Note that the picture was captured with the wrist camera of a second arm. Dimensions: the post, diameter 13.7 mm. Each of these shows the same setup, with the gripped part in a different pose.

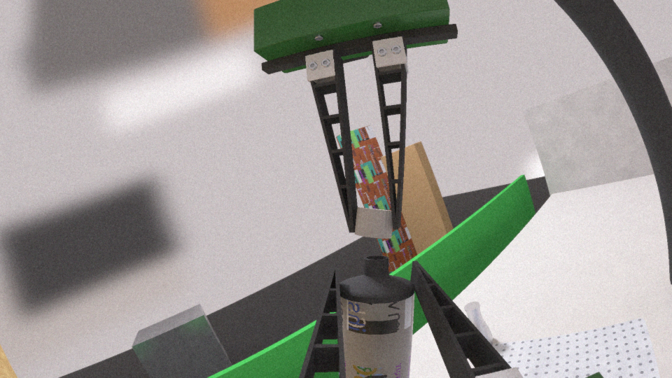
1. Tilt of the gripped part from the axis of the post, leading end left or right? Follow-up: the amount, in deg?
left, 7 degrees
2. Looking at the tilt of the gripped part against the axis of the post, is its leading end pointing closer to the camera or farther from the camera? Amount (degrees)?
closer, 1 degree
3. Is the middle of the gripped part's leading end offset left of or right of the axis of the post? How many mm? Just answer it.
left, 1.9 mm
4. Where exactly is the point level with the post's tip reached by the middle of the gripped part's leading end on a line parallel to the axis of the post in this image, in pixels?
(373, 257)

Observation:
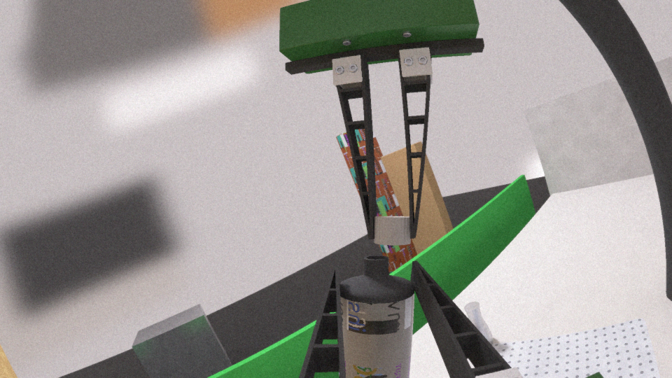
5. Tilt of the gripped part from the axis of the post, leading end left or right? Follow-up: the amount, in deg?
left, 2 degrees
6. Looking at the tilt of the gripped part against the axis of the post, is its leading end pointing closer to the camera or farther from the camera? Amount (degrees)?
closer, 1 degree
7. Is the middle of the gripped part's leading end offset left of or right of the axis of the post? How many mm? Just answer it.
right, 8.9 mm
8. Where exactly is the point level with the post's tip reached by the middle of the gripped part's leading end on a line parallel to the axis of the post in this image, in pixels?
(392, 256)

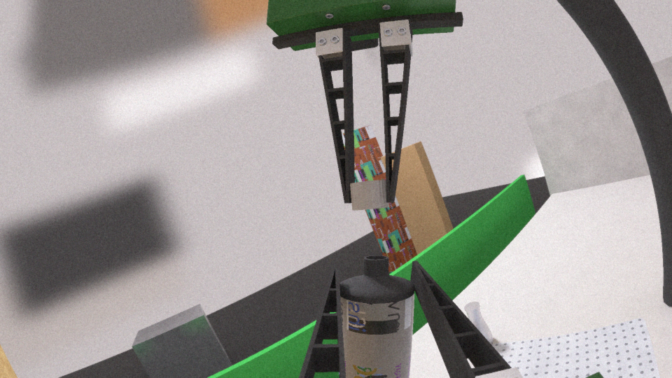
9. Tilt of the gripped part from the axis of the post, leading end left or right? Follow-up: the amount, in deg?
right, 4 degrees
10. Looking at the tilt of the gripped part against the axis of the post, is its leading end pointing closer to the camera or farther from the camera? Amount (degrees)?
closer, 1 degree
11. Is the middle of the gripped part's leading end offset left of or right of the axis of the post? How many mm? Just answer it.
left, 2.9 mm
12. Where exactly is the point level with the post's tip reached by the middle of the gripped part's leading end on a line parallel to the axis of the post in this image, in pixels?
(371, 257)

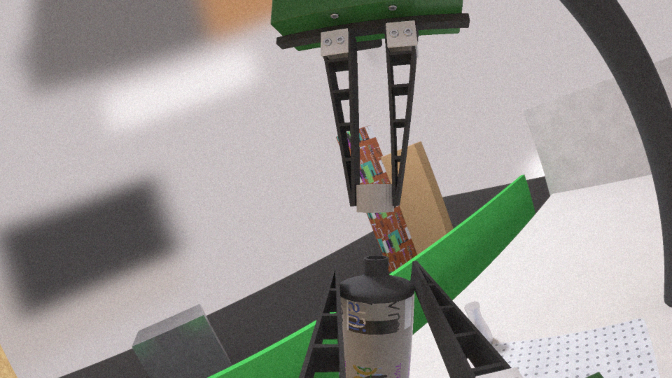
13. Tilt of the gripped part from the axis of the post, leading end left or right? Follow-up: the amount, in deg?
0 degrees
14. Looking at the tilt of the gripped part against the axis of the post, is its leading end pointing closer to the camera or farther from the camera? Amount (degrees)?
0 degrees
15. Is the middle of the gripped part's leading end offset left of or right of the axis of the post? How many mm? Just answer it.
left, 0.4 mm
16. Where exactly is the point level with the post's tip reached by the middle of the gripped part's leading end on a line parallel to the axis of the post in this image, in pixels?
(375, 257)

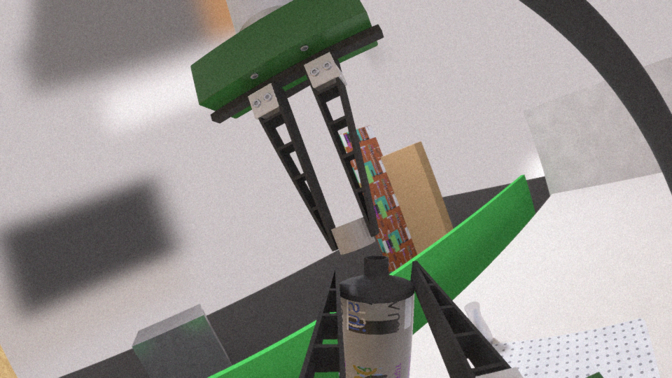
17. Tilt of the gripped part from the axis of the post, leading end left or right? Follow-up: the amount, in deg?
right, 21 degrees
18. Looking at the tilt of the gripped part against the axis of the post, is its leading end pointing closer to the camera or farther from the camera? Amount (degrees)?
closer, 3 degrees
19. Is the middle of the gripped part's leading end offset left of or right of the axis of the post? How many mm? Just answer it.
left, 10.0 mm
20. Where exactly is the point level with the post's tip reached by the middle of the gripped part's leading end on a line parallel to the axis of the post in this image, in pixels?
(358, 258)

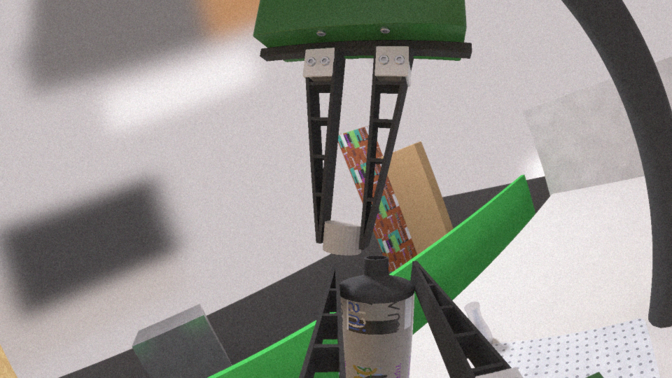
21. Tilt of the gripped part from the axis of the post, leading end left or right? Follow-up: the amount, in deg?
left, 6 degrees
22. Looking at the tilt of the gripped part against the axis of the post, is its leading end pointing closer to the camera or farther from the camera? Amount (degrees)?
farther, 3 degrees
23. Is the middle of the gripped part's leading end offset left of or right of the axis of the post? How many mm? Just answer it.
left, 18.7 mm
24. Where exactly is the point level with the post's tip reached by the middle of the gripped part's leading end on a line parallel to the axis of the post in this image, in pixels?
(341, 260)

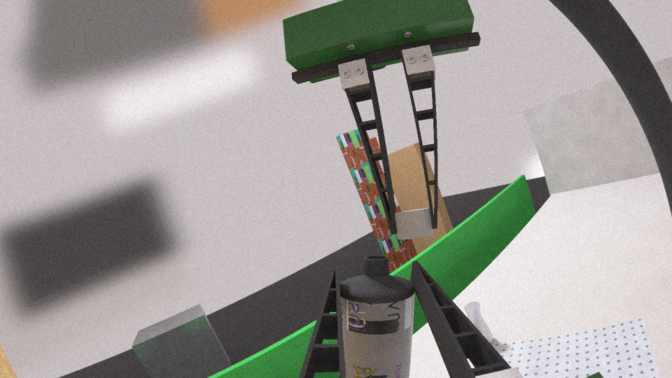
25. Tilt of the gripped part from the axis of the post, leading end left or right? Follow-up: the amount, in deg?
right, 7 degrees
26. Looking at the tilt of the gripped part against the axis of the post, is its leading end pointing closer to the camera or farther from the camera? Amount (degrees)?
closer, 1 degree
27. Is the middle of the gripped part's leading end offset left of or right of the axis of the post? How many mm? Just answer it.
right, 22.0 mm
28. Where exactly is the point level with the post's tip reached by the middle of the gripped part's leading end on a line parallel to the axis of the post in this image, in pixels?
(415, 255)

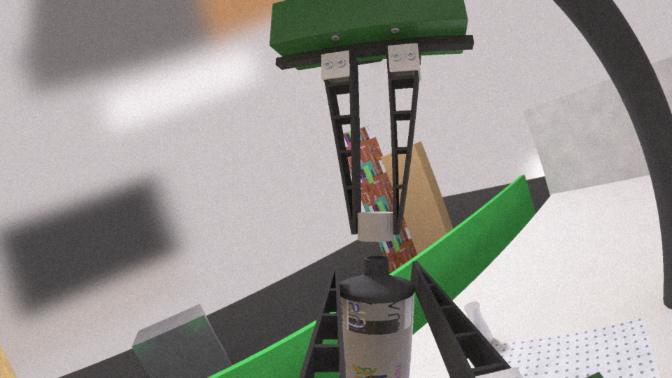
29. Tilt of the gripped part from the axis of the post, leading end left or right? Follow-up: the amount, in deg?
0 degrees
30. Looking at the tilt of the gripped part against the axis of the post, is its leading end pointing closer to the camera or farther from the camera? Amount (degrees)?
0 degrees
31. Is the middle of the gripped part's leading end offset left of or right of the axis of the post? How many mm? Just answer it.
0.0 mm
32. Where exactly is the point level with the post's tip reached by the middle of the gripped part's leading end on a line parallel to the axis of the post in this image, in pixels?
(376, 257)
